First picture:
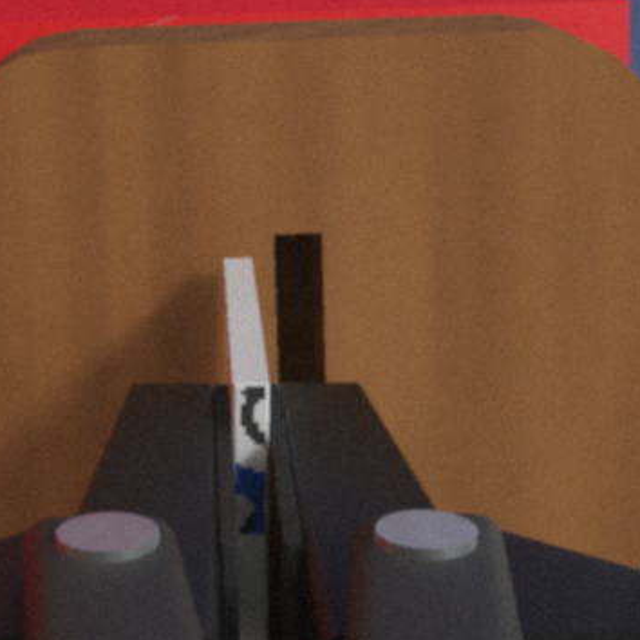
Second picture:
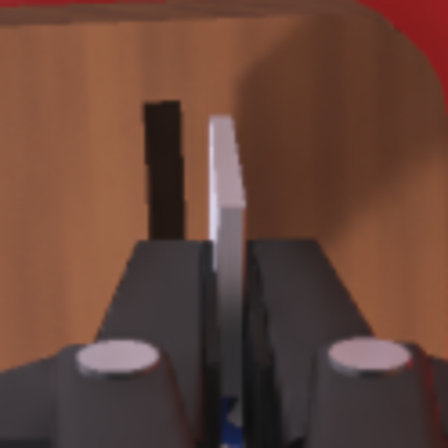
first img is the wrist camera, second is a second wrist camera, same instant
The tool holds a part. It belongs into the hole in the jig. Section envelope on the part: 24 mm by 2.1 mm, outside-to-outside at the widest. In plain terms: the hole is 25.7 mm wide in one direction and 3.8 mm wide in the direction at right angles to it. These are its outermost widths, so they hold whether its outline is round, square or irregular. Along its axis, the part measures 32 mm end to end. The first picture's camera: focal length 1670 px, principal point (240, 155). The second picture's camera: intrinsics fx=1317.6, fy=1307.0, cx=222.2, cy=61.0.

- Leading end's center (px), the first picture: (237, 408)
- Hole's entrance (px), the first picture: (302, 390)
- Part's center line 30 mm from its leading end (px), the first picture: (249, 565)
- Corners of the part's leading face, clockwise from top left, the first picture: (224, 257), (251, 257), (250, 554), (223, 554)
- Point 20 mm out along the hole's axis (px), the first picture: (320, 479)
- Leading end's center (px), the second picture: (220, 234)
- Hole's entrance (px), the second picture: (167, 225)
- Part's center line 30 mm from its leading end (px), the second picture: (229, 350)
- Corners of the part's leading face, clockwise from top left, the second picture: (209, 115), (231, 115), (230, 349), (209, 349)
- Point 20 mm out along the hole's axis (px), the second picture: (163, 291)
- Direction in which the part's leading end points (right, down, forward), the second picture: [-0.03, -0.17, 0.99]
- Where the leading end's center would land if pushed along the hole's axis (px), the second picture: (219, 223)
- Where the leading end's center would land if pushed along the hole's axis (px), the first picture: (236, 393)
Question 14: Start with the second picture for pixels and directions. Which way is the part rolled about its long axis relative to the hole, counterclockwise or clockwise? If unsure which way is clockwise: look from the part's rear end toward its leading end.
Clockwise
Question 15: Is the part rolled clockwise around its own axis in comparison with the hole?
Yes
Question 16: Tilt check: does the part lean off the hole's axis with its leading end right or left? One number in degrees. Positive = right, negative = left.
0
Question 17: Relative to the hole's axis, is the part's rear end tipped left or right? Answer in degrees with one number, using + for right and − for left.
0
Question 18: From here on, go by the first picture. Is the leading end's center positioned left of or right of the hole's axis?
Left
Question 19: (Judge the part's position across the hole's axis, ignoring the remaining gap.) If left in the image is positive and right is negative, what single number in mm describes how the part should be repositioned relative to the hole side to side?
-5 mm
